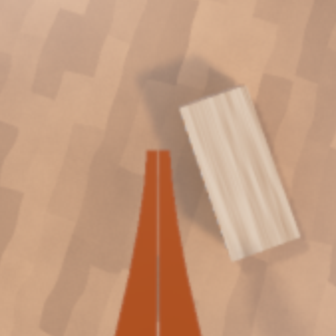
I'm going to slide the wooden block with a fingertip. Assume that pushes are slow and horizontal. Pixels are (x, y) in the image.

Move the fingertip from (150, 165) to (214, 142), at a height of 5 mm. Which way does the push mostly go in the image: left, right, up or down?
right

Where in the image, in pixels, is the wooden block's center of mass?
(235, 167)

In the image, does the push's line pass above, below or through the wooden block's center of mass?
Above it

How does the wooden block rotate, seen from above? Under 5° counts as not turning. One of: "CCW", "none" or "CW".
CW
